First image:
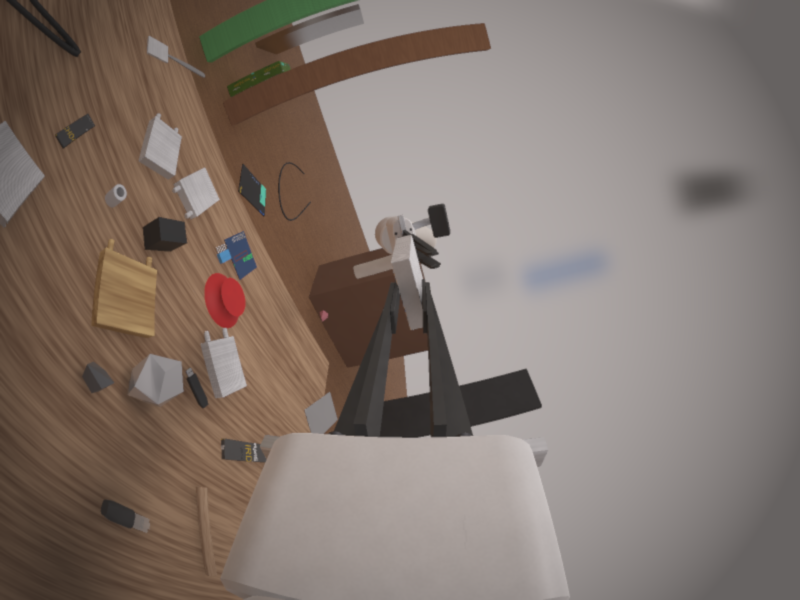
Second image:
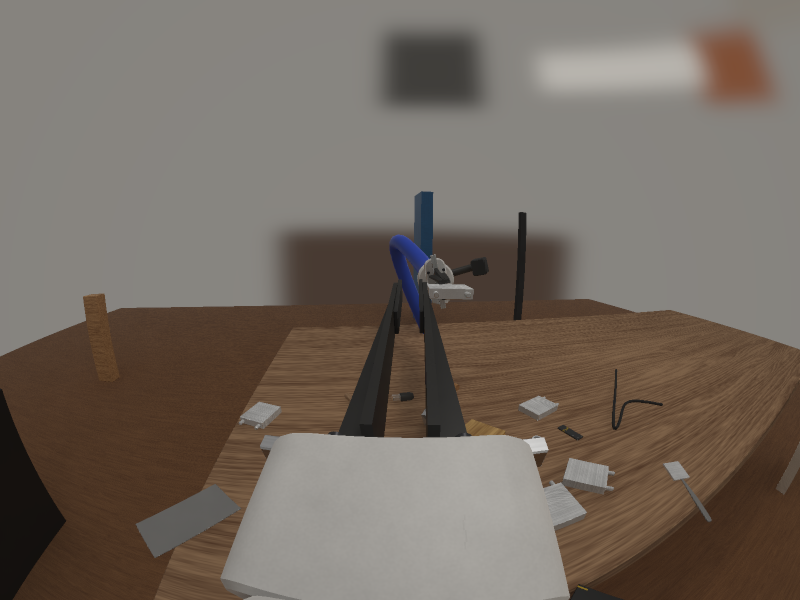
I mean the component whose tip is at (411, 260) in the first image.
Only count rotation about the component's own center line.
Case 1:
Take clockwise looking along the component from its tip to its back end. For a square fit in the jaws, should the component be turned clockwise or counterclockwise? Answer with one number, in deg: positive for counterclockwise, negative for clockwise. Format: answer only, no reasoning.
12
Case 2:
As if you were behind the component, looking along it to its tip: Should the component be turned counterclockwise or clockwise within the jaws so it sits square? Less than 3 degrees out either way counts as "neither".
clockwise
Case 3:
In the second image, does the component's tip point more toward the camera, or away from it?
toward
